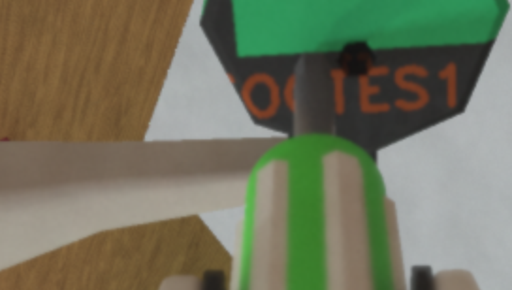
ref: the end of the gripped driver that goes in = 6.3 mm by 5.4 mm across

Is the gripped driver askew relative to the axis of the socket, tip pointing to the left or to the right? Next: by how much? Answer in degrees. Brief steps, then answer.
Tip at [313, 66]
50 mm back along its center line: [316, 196]
If it were straight, that would be at [316, 196]
The difference has a component of 0.0 px to the left
At about 7.15 px/mm, that's 0.0 / 7.15 = 0.0 mm
Its tail end leans asin(0.0 / 50) = 0° that way
Answer: 0 degrees

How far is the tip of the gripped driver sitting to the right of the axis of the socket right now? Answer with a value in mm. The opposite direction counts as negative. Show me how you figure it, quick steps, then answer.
Tip at [313, 66], socket at [357, 59]
Gap along the axis ≈ 2.6 mm
Pushed straight in, it lands at [312, 60]
Its miss has a component of 44.2 px to the left
Scale that way ≈ 5.73 px/mm
Offset = 44.2 / 5.73 = 7.7 mm
Answer: -7.7

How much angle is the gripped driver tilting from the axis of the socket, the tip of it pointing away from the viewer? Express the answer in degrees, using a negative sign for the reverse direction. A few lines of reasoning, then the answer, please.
If it were straight, the gripped driver would be seen about 21° from end-on
It's seen about 21° from end-on
Its tail end leans 21 - 21 = 0°
Answer: 0

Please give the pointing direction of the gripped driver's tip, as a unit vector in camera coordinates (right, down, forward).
[-0.02, -0.55, 0.83]

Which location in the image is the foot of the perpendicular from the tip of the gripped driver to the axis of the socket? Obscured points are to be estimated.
[357, 64]
